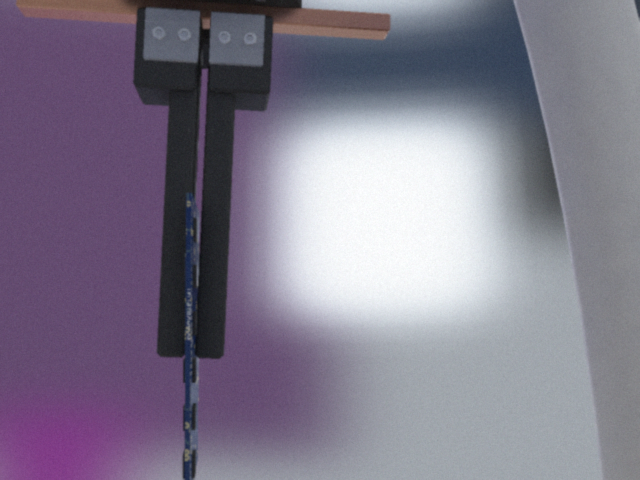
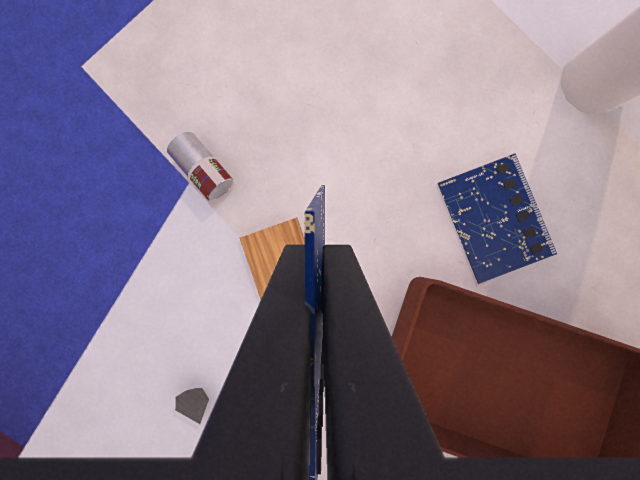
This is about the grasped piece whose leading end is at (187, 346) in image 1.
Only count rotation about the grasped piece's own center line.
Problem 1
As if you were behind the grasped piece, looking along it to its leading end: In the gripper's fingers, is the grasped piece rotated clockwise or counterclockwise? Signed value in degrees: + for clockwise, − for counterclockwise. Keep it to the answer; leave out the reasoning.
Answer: +2
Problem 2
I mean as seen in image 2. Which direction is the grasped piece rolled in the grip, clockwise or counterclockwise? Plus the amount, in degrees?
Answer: clockwise, 2°
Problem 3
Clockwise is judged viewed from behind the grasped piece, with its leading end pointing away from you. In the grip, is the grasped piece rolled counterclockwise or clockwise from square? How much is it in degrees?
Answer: clockwise, 2°
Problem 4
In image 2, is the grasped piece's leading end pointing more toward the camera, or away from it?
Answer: away
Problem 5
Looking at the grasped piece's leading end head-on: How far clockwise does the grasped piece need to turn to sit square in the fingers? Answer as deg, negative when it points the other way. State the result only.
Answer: +2
